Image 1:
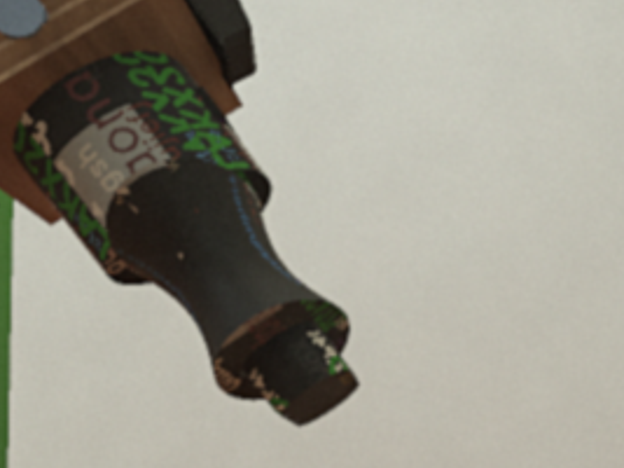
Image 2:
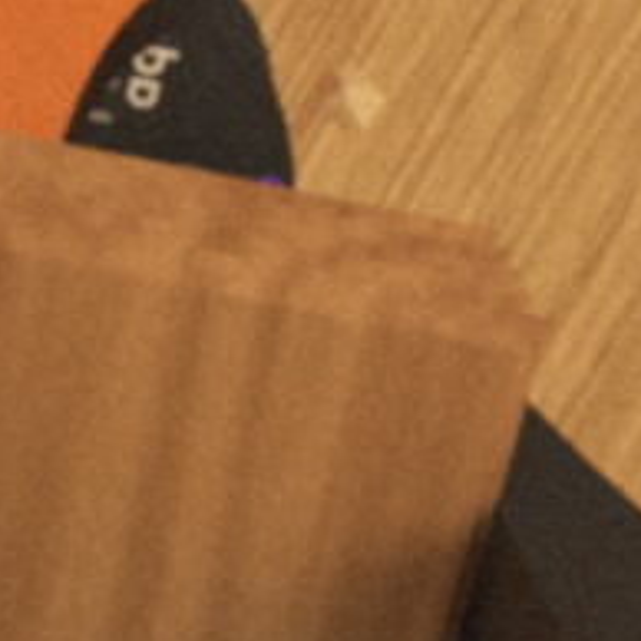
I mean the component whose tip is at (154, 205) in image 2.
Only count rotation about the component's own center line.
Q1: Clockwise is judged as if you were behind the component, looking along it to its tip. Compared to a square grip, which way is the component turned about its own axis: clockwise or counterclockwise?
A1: Clockwise
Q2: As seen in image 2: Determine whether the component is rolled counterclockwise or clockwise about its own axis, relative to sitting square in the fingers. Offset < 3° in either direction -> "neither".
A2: Clockwise
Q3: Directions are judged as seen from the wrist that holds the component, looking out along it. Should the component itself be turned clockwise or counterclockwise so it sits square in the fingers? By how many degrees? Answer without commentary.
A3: 10° counterclockwise
